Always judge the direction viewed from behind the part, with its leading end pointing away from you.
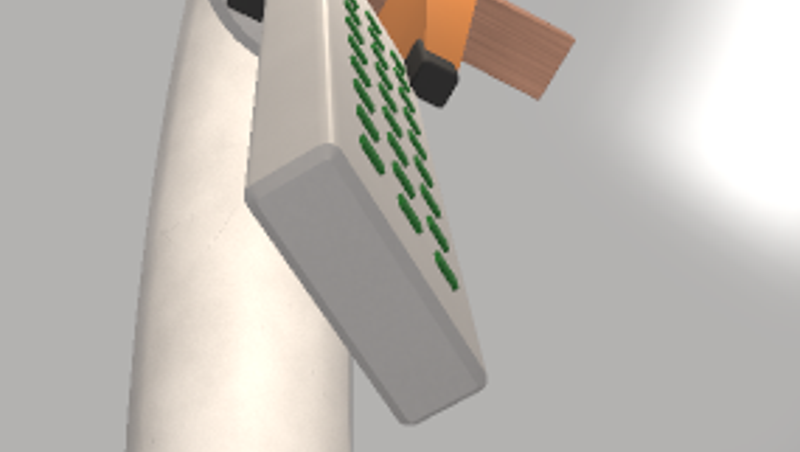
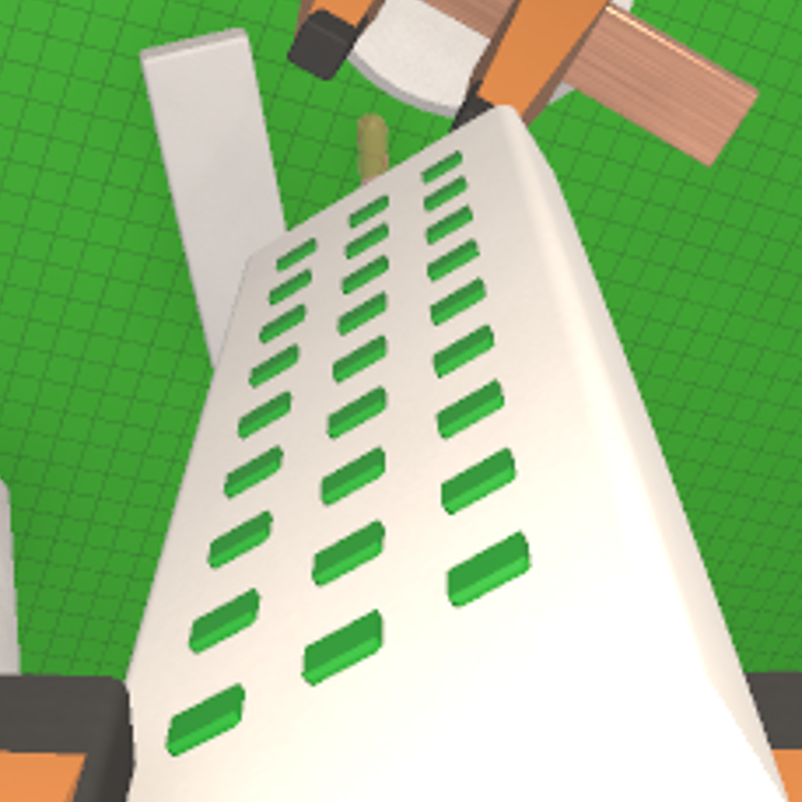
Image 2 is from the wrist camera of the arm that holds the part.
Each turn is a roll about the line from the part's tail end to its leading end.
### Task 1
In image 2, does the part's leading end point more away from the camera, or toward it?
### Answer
Away
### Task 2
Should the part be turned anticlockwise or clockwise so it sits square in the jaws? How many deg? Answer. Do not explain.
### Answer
32° clockwise
